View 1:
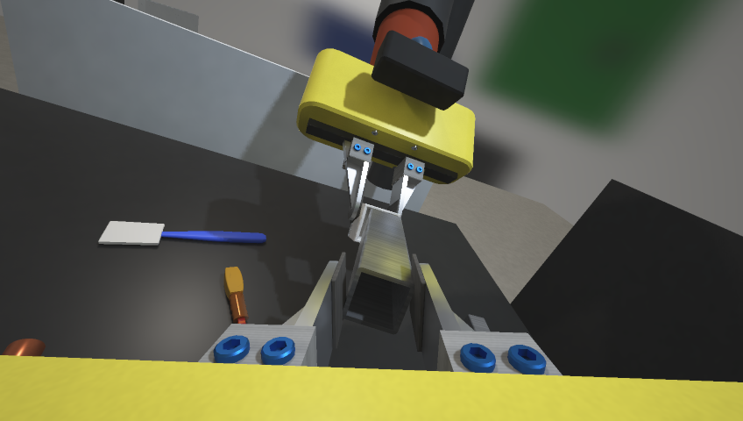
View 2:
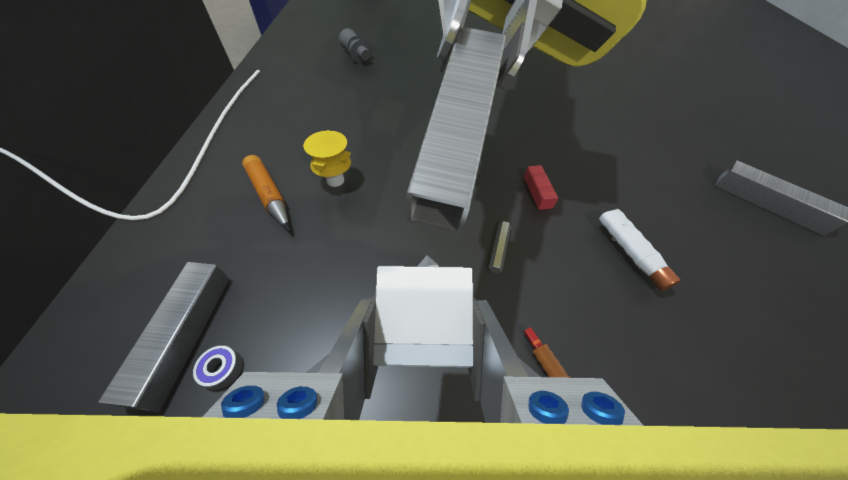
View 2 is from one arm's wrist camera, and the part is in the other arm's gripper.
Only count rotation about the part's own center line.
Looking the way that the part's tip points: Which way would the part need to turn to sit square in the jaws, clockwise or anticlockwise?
anticlockwise
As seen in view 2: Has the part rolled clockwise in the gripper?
no
